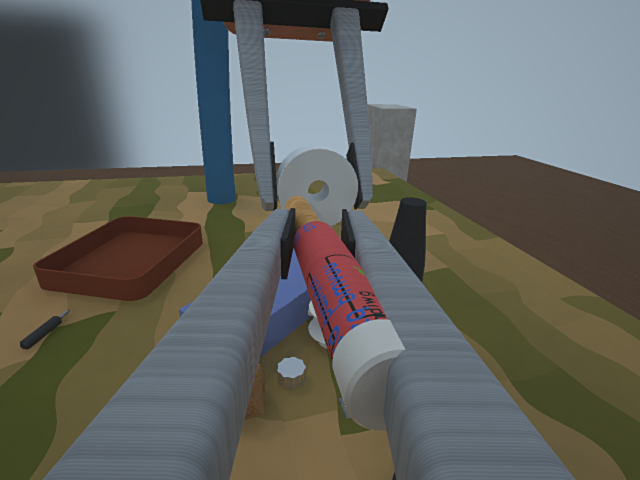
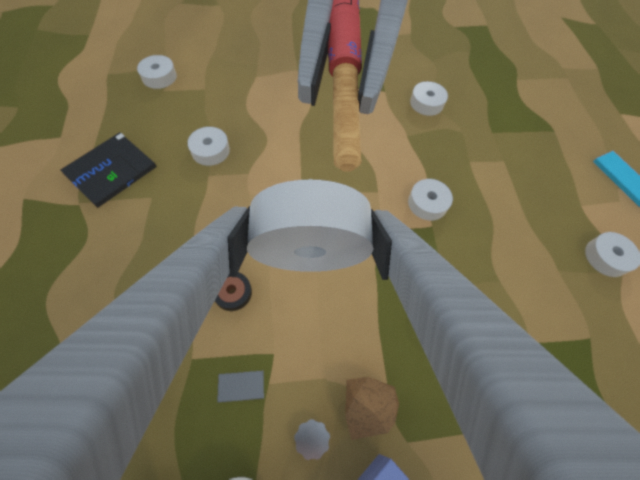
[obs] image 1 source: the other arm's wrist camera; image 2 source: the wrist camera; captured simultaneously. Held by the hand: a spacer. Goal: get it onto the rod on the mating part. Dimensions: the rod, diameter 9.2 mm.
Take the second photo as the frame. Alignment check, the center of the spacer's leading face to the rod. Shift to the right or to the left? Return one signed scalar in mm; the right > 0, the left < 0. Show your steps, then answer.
Leading end at (310, 211), rod at (347, 167)
Gap along the axis ≈ 17.6 mm
Pushed straight on, it lands at (311, 162)
Its miss has a component of 36.2 px to the left
Scale that way ≈ 3.02 px/mm
Offset = 36.2 / 3.02 = 12.0 mm
Answer: 12.0

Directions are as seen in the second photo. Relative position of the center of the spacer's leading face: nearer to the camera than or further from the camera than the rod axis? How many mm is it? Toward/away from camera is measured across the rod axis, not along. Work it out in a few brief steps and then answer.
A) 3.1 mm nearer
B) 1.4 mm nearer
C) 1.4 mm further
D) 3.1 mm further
The second photo: leading end at (310, 211), rod at (347, 167)
The first photo: leading end at (318, 190), rod at (296, 206)
Let g be the gap along the axis, d the offset away from the second photo's camera, and s the offset to the right in the second photo
s ≈ -12.0 mm
In the second photo it looks 12.9 mm out along the axis: 0.85 g + 0.53 d + 0.03 s = 12.9
In the first photo it looks 1.5 mm out along the axis: 0.27 g - 0.83 d + 0.48 s = 1.5
Solving: g = 17.5 mm, d = -3.1 mm
Answer: A

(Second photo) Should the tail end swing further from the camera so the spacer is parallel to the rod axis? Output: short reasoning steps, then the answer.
If it were straight, the spacer would be seen about 65° from end-on
It's seen about 63° from end-on
Its tail end leans 65 - 63 = 2° nearer to the camera, so its leading end points further from the camera
Answer: Yes
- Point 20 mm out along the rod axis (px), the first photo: (291, 195)
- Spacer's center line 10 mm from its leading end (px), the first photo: (314, 185)
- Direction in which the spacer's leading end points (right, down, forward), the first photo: [0.19, 0.36, -0.91]
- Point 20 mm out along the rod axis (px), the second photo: (349, 222)
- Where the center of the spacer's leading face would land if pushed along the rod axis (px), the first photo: (326, 199)
